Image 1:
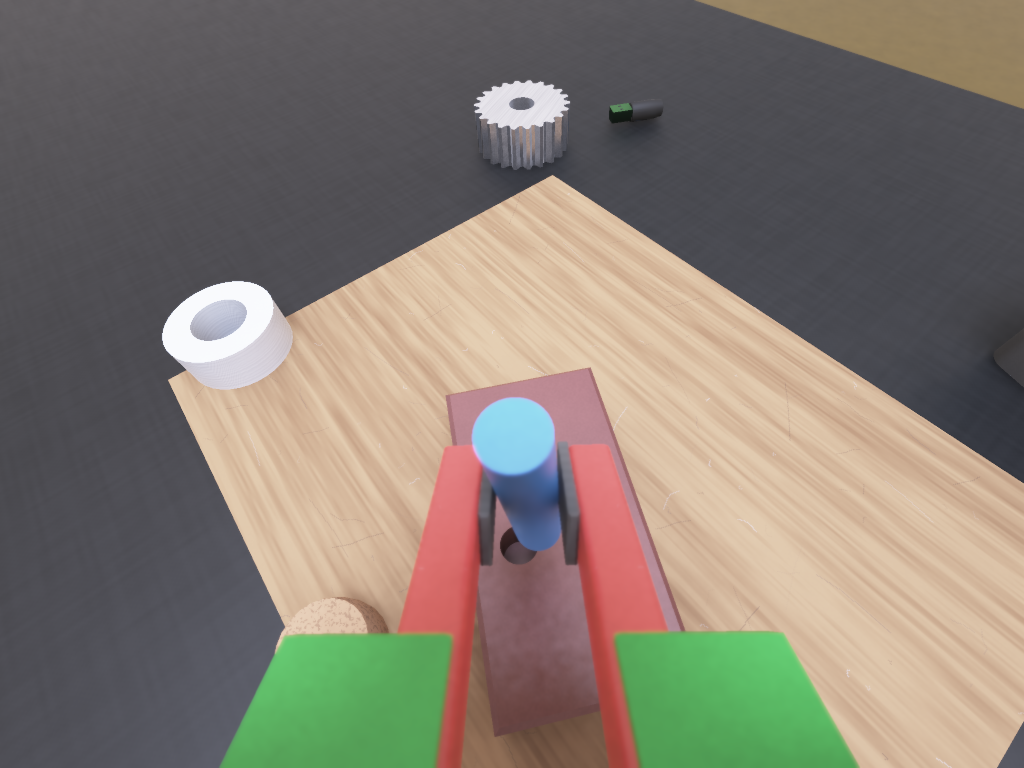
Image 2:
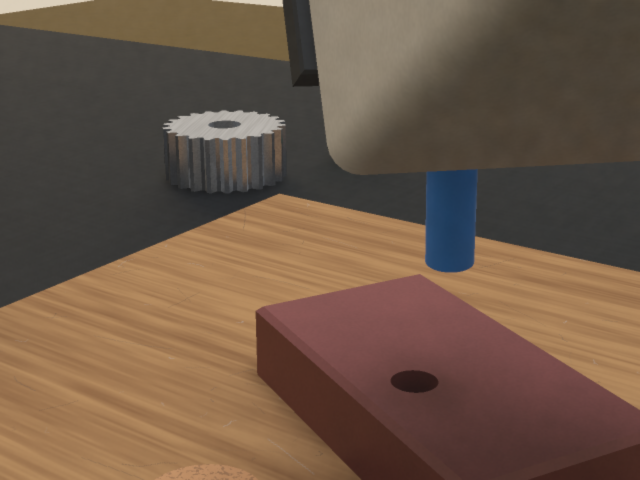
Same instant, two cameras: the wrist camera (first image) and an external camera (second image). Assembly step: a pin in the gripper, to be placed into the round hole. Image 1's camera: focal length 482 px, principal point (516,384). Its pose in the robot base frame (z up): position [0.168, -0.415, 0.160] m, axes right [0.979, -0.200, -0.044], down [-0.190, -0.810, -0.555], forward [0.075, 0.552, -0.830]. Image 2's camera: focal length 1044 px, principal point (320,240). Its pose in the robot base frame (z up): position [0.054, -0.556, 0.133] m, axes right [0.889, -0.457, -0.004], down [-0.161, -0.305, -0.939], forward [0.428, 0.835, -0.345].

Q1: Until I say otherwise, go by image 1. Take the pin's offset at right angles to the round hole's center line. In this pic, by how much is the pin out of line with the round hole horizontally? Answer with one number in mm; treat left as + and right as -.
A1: -6 mm
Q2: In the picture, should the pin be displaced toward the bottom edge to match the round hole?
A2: No
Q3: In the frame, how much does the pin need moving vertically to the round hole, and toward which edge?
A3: 4 mm, toward the top edge
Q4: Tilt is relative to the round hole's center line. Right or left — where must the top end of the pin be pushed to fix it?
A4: It must be pushed to the right.
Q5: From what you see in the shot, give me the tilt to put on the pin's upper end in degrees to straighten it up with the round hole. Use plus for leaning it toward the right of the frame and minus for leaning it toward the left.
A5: 3°
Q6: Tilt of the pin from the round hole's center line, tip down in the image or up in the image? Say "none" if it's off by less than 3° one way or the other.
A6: Up
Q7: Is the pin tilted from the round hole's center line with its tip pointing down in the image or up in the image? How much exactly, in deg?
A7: Up, 5°
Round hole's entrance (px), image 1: (519,544)
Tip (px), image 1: (538,526)
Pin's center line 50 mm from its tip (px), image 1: (516,446)
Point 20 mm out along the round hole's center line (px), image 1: (515,522)
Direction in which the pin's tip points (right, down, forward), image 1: [0.10, 0.48, 0.87]
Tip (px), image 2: (449,261)
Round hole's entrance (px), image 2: (414,381)
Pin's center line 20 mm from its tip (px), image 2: (451,175)
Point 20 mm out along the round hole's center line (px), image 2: (416,300)
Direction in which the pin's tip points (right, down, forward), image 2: [0.03, 0.90, 0.44]
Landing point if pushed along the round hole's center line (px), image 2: (444,387)
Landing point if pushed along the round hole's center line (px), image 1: (538,560)
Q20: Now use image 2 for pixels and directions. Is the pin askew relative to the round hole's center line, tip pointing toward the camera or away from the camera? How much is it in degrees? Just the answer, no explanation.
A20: Away, 6°
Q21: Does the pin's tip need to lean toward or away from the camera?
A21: It needs to lean toward the camera.
